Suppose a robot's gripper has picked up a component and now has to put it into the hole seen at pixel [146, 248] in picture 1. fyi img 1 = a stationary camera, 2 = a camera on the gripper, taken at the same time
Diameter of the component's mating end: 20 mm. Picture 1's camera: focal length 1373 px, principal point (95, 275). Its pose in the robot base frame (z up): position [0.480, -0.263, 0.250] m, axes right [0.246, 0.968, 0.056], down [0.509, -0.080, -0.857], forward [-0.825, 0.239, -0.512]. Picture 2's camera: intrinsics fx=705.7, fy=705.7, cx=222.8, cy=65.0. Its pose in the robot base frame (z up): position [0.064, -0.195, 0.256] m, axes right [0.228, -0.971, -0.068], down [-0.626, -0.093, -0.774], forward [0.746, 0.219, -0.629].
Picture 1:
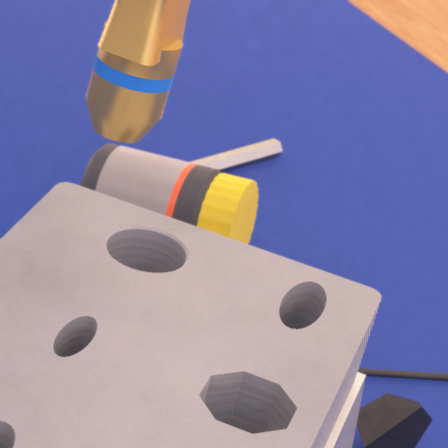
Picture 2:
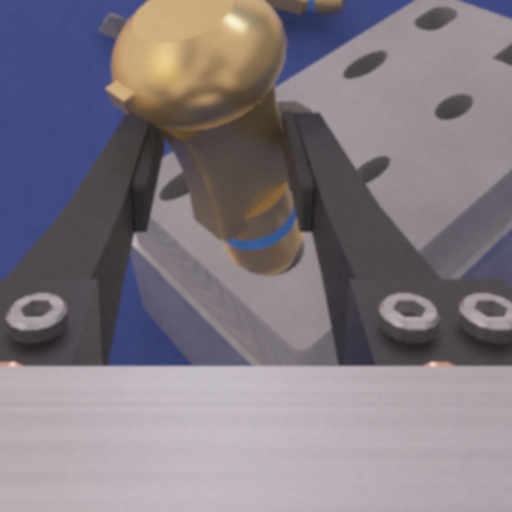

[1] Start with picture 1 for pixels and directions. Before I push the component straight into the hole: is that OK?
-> No. Tilt the component's rear end 5° left and 6° towards the camera, pivoting on its leading end. Shift the component 13.2 mm right and 17.4 mm towards the camera. Then push it straight in.
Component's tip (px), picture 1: (116, 131)
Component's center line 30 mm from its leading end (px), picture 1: (147, 21)
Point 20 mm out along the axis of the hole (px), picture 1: (161, 180)
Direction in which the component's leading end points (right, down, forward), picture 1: [-0.25, 0.86, 0.45]
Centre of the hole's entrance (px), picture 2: (270, 247)
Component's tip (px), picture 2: (270, 255)
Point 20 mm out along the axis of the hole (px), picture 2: (263, 200)
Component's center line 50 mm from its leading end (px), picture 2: (219, 113)
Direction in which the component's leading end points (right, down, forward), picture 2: [0.26, 0.78, 0.57]
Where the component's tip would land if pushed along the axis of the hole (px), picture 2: (278, 308)
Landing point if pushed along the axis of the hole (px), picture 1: (103, 205)
